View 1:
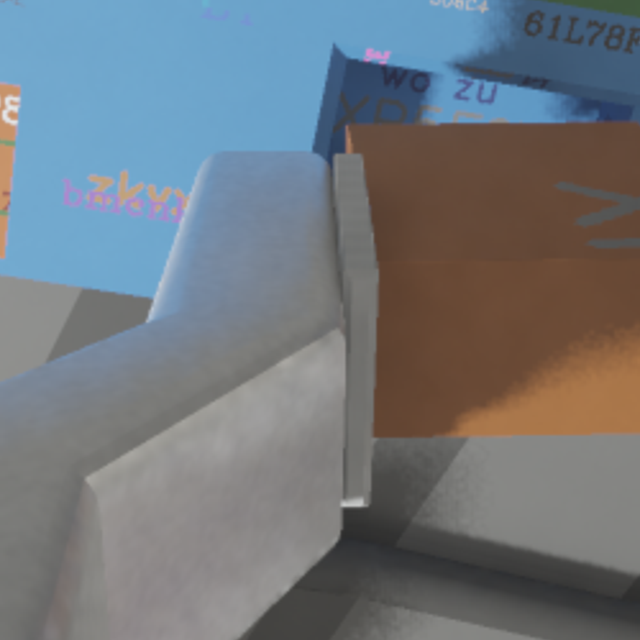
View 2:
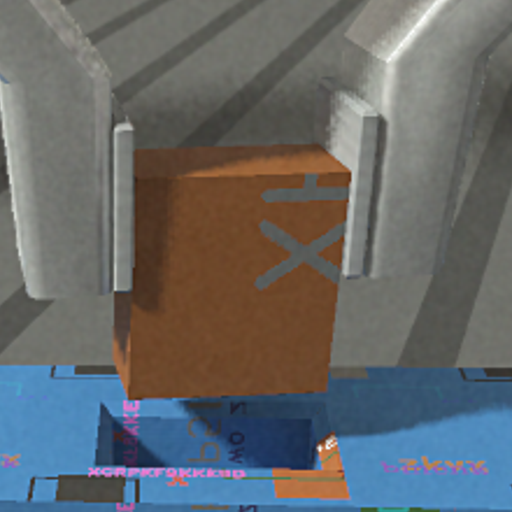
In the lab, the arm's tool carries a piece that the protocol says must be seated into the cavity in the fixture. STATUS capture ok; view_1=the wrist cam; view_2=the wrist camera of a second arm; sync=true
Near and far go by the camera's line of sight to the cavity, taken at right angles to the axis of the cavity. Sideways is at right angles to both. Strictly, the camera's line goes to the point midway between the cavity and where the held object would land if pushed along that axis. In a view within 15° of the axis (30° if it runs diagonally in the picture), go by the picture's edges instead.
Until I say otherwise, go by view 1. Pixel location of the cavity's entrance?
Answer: (473, 169)
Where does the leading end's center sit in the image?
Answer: (487, 198)
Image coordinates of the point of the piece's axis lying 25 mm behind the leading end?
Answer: (550, 344)
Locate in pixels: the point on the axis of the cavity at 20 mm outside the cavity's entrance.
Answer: (508, 274)
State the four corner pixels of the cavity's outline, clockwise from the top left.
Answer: (348, 63), (639, 113), (590, 267), (315, 223)
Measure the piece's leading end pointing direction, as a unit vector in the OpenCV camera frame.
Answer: [-0.03, -0.43, 0.90]
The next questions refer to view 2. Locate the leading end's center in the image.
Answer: (216, 374)
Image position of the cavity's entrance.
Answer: (213, 433)
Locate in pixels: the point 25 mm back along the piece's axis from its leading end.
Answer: (230, 167)
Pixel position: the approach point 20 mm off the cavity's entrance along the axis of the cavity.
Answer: (220, 279)
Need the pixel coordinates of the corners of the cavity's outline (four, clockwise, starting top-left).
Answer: (112, 405), (312, 407), (324, 463), (108, 460)
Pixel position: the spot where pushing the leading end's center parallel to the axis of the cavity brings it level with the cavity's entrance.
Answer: (213, 430)
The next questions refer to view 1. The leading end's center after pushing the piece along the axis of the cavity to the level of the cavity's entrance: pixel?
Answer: (475, 162)
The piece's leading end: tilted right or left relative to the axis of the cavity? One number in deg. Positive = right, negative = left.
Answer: -2
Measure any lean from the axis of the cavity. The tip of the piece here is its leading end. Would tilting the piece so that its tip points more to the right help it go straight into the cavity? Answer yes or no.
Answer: yes
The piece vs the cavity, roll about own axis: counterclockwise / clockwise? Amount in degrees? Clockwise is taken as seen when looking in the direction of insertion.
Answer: Counterclockwise, 10°
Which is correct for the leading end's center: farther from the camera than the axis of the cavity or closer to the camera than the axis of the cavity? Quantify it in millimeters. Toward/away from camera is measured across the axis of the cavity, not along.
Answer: Closer, 1 mm
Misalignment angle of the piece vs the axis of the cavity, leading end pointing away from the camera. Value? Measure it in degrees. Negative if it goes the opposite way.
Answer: +1
